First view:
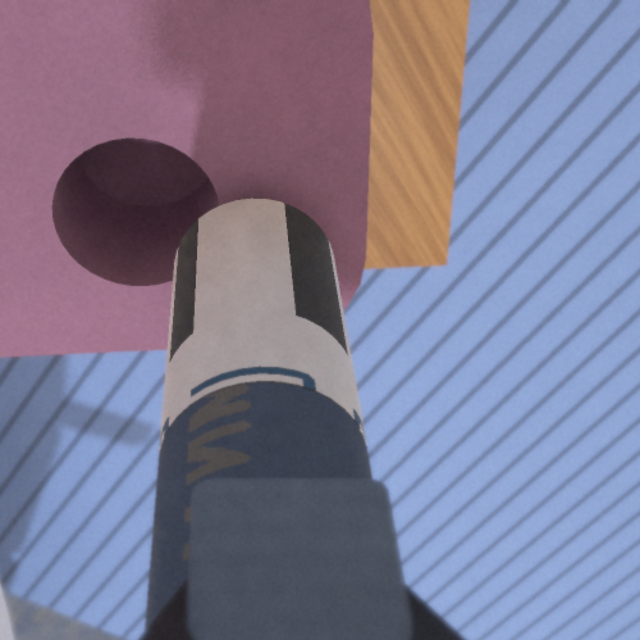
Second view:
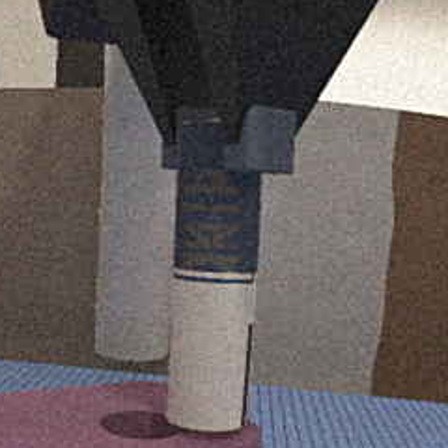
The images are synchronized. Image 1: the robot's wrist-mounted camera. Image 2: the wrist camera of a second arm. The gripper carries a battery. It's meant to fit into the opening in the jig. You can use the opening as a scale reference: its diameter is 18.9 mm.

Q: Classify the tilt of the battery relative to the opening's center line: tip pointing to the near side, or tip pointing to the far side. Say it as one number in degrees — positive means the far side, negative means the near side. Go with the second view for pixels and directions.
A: -2
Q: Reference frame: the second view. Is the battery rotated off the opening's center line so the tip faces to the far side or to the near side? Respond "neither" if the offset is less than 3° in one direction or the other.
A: neither
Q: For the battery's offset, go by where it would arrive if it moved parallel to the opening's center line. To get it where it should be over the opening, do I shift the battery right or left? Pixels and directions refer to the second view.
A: left
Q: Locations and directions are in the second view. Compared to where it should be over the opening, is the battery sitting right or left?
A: right
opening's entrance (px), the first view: (136, 215)
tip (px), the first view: (254, 269)
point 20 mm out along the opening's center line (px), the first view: (122, 317)
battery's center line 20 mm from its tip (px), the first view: (259, 372)
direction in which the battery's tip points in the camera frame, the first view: [0.00, -0.57, 0.82]
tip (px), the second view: (206, 419)
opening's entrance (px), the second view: (141, 424)
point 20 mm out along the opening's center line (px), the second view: (147, 338)
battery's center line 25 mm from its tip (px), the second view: (213, 309)
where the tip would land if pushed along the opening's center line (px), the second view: (205, 427)
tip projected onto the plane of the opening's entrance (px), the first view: (253, 260)
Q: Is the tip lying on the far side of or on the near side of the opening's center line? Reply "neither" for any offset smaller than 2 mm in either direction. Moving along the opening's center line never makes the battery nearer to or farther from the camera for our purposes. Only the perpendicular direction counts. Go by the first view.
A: far side
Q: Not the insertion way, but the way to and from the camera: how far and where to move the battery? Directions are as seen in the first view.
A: 5.2 mm closer to the camera
